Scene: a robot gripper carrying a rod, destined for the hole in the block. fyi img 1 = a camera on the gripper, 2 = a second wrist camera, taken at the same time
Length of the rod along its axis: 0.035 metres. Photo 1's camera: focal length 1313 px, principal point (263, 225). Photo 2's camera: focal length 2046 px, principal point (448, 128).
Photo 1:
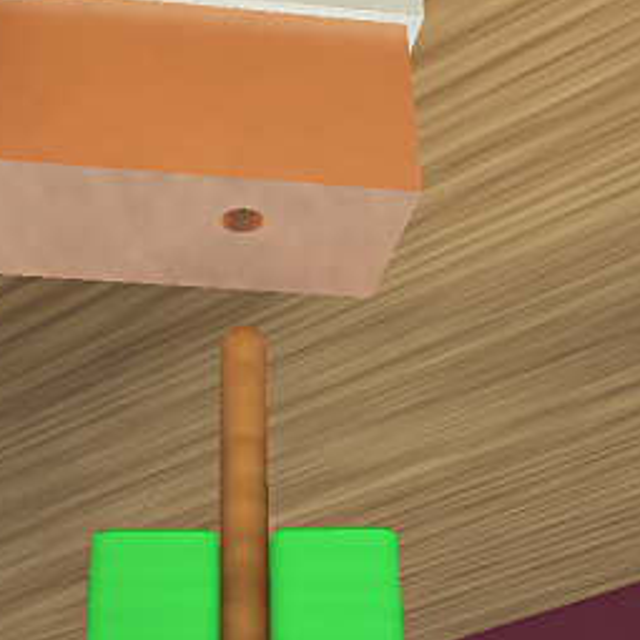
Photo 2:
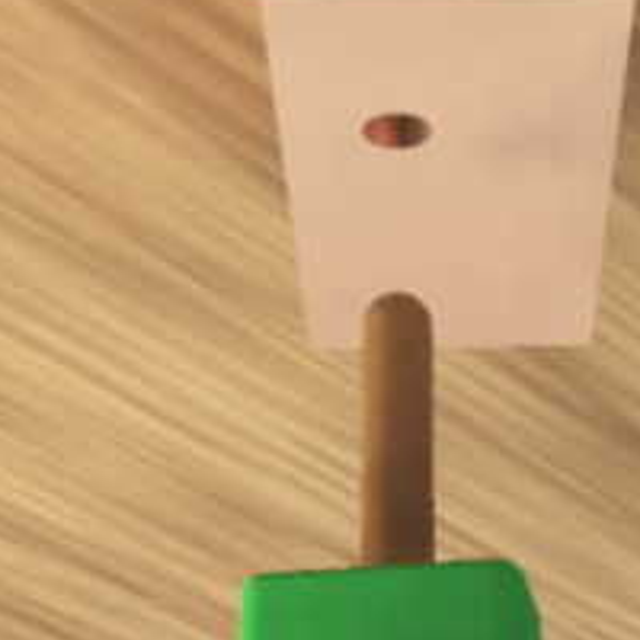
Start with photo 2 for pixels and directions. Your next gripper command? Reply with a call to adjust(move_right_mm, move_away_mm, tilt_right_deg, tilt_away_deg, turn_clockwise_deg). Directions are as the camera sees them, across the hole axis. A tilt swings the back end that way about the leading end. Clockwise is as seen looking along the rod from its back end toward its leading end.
adjust(0.0, 0.0, 0, 0, 0)
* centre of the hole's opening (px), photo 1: (242, 220)
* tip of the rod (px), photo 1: (242, 327)
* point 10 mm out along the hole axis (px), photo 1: (242, 307)
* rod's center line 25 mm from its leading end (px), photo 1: (244, 583)
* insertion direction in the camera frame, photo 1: [-0.01, -0.86, 0.52]
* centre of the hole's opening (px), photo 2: (397, 131)
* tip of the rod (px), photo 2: (397, 296)
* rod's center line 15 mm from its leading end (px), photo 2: (397, 523)
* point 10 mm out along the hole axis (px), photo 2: (397, 266)
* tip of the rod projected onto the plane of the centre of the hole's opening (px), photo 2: (397, 131)
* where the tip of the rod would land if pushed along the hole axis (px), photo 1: (242, 220)
